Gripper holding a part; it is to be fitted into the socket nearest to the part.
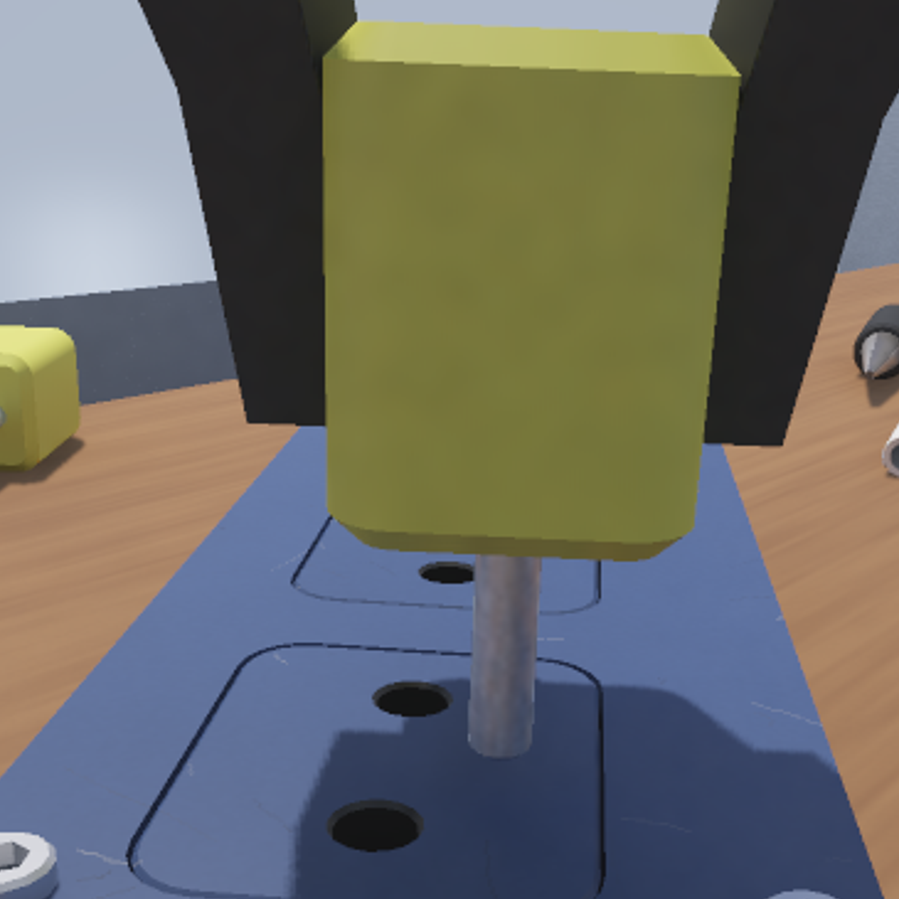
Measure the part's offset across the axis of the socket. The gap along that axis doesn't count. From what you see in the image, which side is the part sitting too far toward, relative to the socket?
The right

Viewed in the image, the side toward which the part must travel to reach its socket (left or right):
Left

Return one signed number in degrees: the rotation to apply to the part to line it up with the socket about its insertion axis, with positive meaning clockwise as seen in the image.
3

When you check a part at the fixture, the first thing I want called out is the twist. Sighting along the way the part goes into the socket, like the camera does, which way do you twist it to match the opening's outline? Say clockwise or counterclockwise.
clockwise

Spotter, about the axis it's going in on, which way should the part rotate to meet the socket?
Clockwise

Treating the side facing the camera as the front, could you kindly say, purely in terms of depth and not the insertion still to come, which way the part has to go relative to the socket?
Toward the front

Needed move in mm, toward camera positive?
5.4 mm
